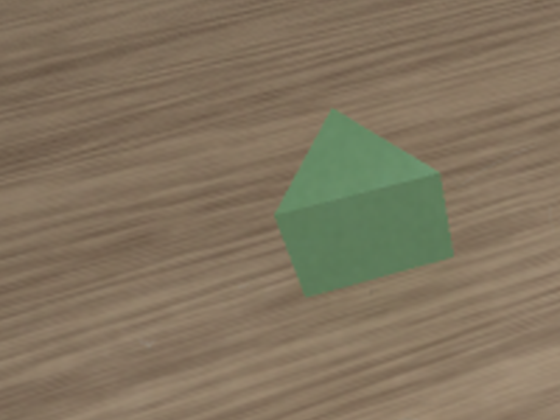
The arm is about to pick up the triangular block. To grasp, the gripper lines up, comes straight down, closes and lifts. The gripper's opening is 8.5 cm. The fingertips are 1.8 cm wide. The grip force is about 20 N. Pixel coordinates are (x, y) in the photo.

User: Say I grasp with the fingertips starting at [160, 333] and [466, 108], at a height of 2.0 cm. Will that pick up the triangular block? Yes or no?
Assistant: Yes
